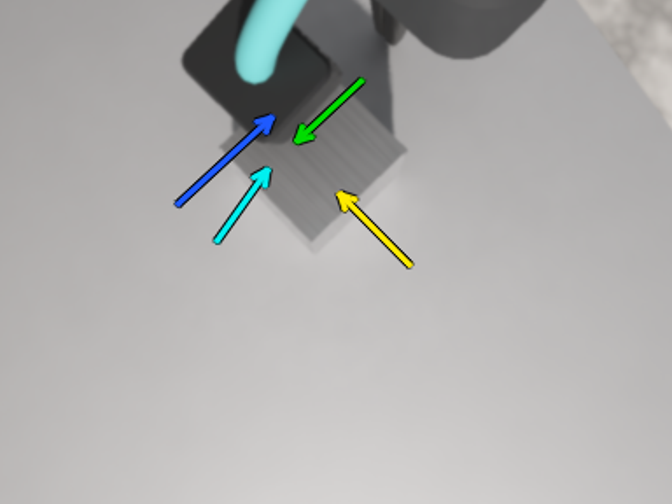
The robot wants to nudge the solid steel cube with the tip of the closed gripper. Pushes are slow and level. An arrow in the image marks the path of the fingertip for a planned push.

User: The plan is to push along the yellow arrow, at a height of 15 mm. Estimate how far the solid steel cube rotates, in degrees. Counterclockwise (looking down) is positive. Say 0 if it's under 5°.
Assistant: 0
